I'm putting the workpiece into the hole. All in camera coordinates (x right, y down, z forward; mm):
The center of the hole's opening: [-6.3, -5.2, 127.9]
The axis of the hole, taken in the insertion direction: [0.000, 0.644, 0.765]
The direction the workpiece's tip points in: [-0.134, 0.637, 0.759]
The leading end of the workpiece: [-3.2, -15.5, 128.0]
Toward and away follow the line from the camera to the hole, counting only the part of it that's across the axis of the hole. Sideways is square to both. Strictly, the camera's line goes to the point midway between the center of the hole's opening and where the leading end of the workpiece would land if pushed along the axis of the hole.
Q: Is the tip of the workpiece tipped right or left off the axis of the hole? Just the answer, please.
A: left

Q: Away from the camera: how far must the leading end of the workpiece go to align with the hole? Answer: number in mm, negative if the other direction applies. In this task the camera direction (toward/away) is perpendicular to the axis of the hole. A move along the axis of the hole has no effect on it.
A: -7.8

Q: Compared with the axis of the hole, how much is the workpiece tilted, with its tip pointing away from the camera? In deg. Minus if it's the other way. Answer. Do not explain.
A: 1

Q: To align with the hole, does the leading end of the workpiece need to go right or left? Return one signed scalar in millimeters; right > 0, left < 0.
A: -3.5
